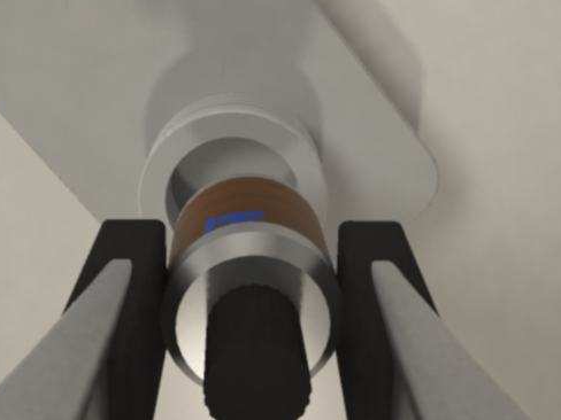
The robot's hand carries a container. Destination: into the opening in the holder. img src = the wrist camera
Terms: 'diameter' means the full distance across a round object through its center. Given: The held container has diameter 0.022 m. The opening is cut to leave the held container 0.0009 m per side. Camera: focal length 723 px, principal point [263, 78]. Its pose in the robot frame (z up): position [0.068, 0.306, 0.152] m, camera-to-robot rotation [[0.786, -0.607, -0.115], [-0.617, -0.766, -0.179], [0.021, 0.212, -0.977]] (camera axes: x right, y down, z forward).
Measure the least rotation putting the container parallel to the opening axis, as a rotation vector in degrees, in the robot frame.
[-1, -2, 0]

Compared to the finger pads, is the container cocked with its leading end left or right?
left

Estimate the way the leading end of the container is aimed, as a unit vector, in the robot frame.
[-0.03, 0.01, -1.00]

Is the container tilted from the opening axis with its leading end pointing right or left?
left

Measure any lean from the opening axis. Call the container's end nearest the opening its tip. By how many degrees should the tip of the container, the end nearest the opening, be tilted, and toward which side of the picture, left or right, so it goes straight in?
1.6° to the right

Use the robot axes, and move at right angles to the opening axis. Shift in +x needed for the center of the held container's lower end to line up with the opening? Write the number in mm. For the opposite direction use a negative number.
-2.9

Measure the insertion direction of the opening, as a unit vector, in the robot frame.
[0.00, 0.00, -1.00]

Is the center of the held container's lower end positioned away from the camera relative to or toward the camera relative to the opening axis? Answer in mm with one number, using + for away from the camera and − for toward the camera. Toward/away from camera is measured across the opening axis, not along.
-1.5

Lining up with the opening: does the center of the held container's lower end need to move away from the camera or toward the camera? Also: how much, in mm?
away, 1.5 mm

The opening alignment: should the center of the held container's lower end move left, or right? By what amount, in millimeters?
left, 2.5 mm
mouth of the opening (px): [233, 201]
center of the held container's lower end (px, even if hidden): [247, 238]
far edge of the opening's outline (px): [231, 264]
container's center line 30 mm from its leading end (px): [255, 351]
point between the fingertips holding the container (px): [251, 283]
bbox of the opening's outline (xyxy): [165, 137, 300, 264]
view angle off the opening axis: 22.0°
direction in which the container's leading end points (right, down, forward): [-0.05, -0.20, 0.98]
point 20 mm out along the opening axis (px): [230, 253]

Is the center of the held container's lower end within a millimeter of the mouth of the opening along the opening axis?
no
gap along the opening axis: 17.8 mm
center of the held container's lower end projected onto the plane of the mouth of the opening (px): [247, 194]
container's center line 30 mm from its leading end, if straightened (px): [247, 354]
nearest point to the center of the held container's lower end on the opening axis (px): [230, 246]
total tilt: 1.8°
